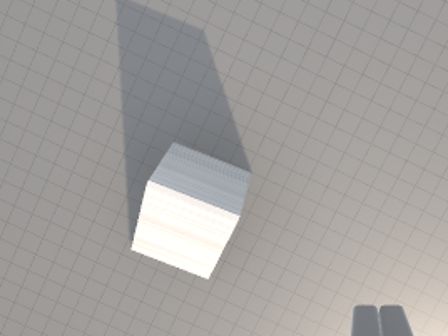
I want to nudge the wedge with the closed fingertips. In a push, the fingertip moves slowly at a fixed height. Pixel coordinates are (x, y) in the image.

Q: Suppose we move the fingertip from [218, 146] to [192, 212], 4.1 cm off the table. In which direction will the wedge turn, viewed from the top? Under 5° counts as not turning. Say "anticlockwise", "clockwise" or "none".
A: none
